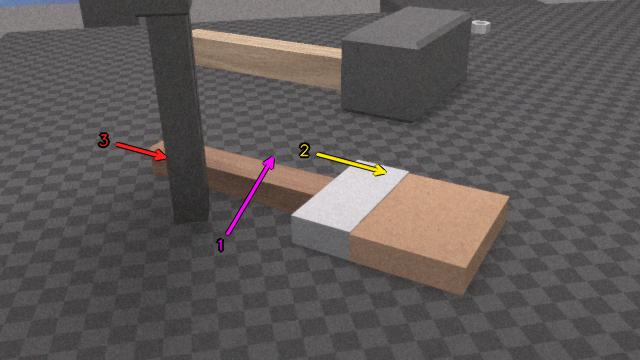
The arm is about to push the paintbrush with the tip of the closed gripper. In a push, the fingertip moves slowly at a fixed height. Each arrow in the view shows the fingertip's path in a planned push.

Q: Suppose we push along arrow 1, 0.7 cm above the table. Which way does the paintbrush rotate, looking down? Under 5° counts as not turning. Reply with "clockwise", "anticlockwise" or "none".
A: clockwise
